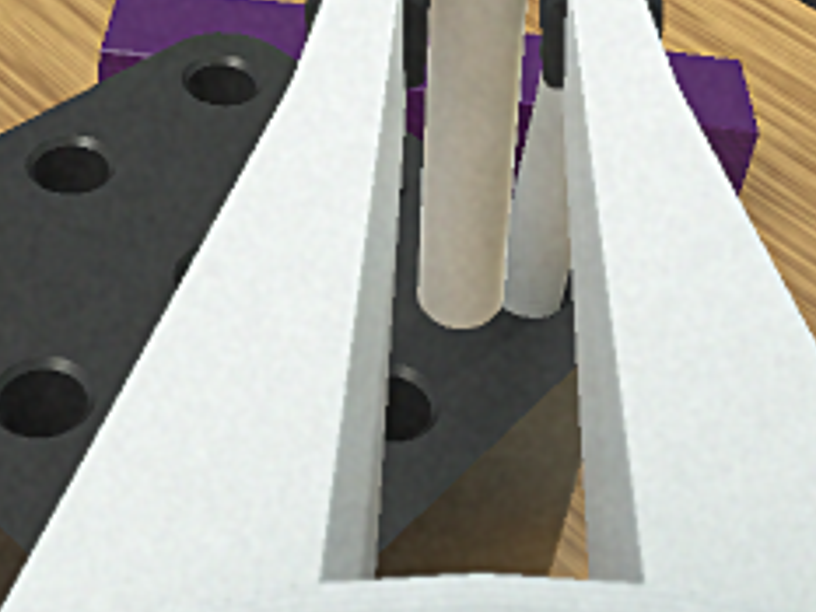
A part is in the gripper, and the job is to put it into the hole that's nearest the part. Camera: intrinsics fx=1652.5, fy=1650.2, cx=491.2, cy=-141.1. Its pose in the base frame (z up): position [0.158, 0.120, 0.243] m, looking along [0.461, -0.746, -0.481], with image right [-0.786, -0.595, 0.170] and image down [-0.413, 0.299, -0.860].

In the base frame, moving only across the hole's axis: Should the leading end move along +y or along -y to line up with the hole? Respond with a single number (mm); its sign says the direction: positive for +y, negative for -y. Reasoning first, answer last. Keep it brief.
Move right ≈ -6.2 mm, along [-0.86, -0.50, 0.00]
Move to the far side ≈ 7.5 mm, along [0.50, -0.86, 0.00]
y: -6.2 × -0.5 + 7.5 × -0.86 = -3.4 mm
Answer: -3.4

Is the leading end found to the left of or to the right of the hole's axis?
Right

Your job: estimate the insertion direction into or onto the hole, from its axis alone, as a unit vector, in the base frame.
[0.00, 0.00, -1.00]

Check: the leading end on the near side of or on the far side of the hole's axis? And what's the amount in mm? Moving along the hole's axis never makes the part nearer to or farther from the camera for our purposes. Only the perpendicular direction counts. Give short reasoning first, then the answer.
Leading end at [460, 300], hole at [391, 401]
Gap along the axis ≈ 28.2 mm
Pushed straight in, it lands at [426, 453]
Its miss has a component of 43.3 px to the near side
Scale that way ≈ 5.74 px/mm
Offset = 43.3 / 5.74 = 7.5 mm
Answer: Near side, 7.5 mm

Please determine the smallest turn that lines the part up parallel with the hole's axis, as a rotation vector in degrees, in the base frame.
[4, -5, 0]

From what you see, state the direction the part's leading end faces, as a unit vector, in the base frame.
[-0.09, -0.07, -0.99]

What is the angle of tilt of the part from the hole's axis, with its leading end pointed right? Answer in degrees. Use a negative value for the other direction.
7

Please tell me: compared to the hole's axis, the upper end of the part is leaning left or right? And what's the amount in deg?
Left, 7 degrees

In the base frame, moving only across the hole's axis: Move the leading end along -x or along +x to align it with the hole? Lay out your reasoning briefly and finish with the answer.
Move right ≈ -6.2 mm, along [-0.86, -0.50, 0.00]
Move to the far side ≈ 7.5 mm, along [0.50, -0.86, 0.00]
x: -6.2 × -0.86 + 7.5 × 0.5 = 9.1 mm
Answer: +x

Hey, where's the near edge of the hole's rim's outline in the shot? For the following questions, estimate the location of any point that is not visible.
[383, 434]

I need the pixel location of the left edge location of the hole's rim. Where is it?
[349, 392]

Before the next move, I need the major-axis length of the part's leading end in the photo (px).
78 px

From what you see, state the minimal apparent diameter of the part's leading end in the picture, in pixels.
56 px

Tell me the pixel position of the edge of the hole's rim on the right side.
[432, 410]

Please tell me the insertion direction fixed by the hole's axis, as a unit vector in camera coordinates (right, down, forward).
[-0.17, 0.86, 0.48]
